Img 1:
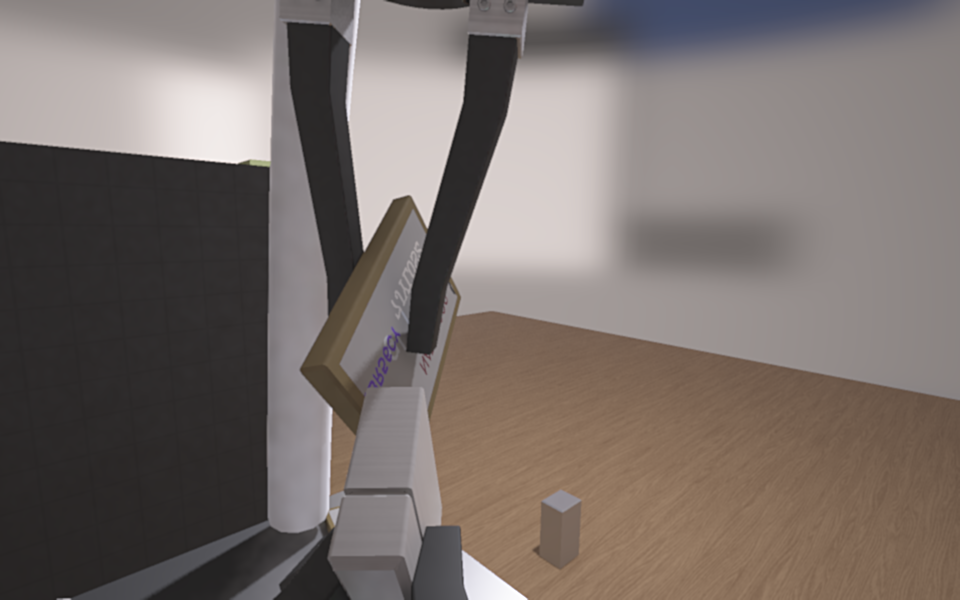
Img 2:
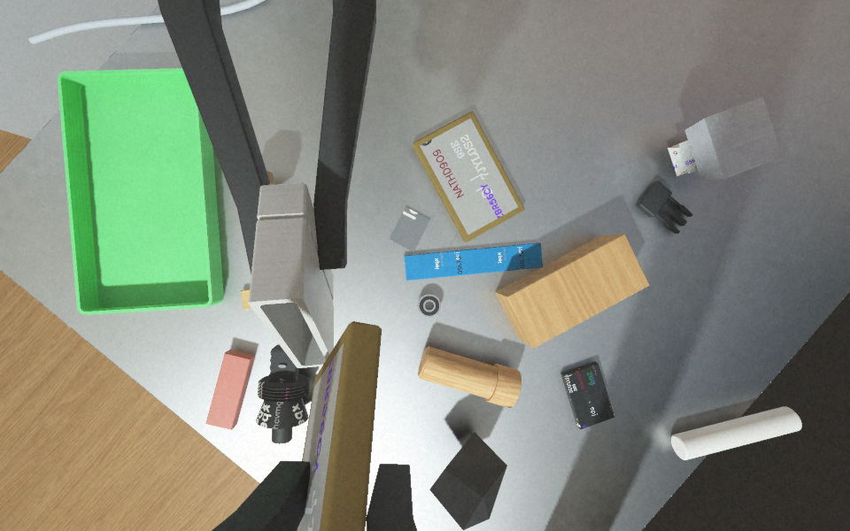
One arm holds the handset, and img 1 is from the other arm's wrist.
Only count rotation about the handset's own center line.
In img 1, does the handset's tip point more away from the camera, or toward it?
Toward

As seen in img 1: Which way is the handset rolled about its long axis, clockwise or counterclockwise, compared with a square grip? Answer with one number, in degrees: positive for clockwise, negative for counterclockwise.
-22

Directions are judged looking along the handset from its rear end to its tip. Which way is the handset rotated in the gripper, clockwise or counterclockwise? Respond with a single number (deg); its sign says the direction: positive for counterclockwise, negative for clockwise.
-22

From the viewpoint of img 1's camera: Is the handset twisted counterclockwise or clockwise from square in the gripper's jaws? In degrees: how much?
22° counterclockwise
